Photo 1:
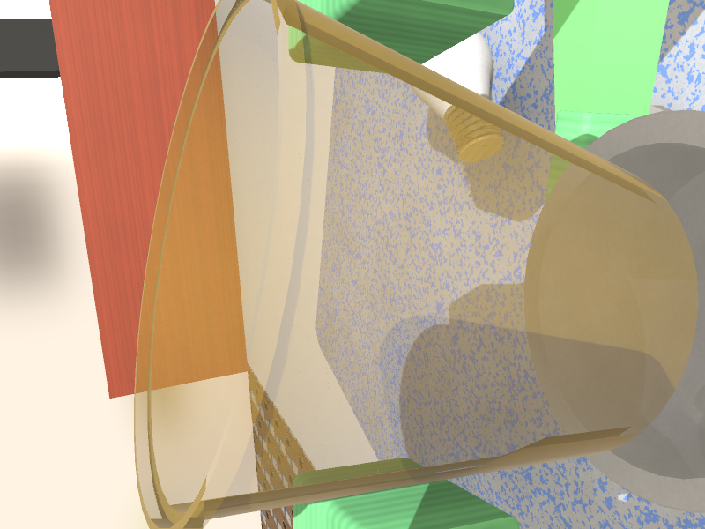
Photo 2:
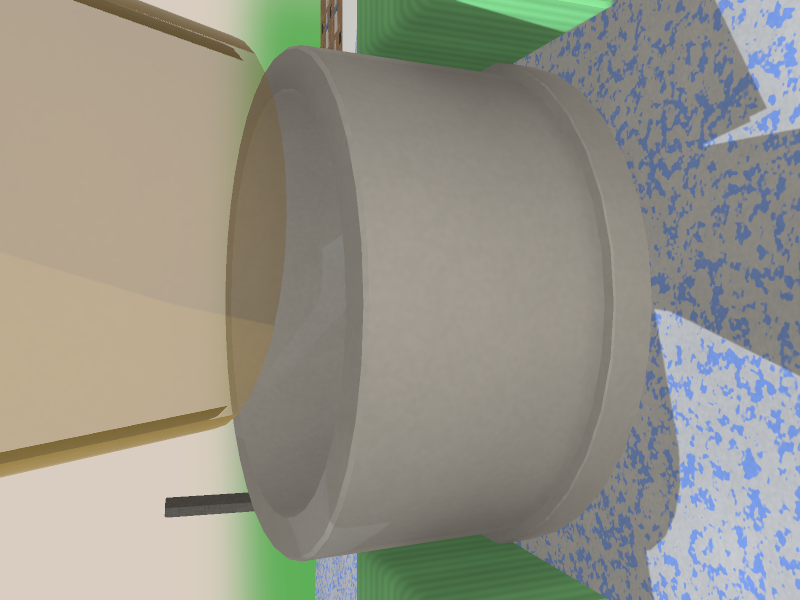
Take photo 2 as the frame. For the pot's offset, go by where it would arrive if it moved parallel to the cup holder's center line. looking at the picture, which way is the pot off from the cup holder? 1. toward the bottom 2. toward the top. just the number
2
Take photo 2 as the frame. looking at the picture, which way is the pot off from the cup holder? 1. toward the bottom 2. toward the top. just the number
2
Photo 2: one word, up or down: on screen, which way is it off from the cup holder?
up
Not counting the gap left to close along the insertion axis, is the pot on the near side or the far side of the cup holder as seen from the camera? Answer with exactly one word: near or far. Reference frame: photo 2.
far
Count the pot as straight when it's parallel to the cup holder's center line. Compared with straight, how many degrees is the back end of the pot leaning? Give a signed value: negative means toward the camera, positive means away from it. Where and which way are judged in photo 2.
-9.0°
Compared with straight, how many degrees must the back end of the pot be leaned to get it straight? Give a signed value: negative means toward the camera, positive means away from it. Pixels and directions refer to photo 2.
+9.0°
